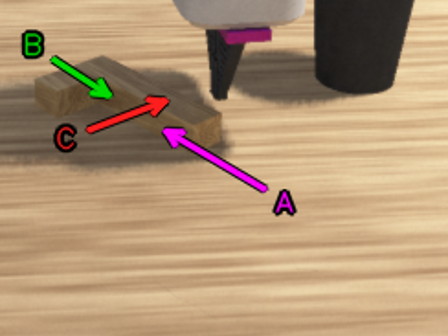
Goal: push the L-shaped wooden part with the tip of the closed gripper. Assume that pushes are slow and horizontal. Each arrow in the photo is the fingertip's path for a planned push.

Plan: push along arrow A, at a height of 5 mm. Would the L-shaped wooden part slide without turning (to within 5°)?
Yes.
